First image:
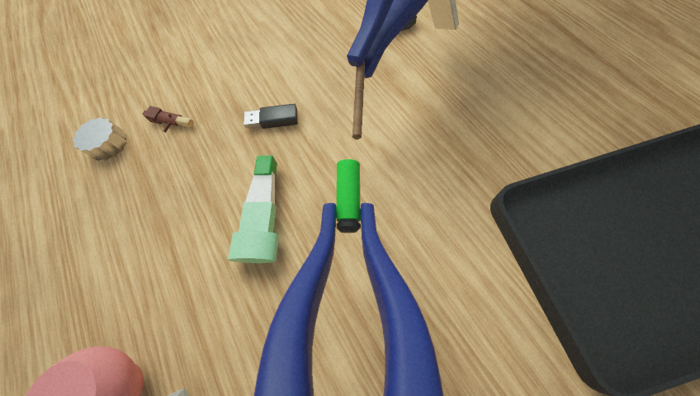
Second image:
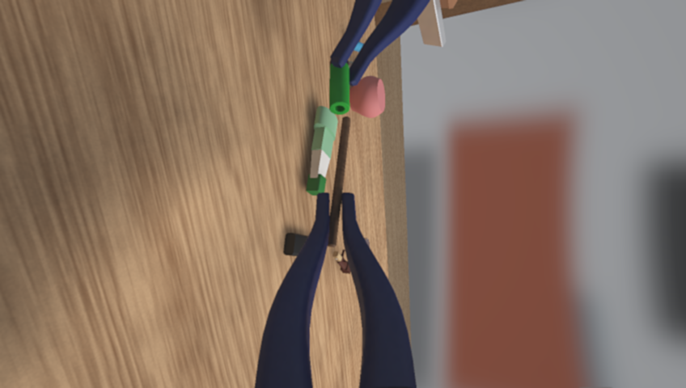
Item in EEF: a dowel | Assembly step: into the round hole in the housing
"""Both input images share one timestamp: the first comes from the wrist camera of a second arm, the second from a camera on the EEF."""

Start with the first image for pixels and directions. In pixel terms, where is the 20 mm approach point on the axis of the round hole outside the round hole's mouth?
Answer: (348, 126)
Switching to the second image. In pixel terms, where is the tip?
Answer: (346, 118)
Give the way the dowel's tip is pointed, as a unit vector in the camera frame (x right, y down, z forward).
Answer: [0.11, -0.94, 0.33]
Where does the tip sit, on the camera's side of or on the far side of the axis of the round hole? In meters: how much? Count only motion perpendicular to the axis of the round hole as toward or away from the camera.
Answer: 0.0063 m to the camera's side
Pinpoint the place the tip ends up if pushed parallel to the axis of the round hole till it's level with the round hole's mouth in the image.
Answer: (346, 101)
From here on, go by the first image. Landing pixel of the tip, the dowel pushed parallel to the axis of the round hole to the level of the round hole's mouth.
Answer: (357, 158)
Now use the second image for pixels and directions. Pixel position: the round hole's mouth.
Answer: (339, 109)
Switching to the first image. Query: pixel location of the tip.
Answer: (356, 138)
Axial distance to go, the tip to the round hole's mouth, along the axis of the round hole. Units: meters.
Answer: 0.0104 m
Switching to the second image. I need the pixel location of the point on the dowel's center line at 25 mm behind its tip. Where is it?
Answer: (341, 161)
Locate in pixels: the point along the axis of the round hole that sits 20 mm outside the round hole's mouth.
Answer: (339, 141)
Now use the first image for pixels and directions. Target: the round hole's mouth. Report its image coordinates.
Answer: (348, 163)
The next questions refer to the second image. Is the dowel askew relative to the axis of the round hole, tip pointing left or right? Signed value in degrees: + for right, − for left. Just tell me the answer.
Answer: 7
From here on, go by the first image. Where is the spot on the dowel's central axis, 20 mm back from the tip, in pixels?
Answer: (358, 103)
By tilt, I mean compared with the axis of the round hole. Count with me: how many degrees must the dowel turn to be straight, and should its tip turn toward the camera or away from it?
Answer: 6 degrees, away from the camera.
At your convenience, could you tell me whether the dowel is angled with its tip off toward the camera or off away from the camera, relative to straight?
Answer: Toward
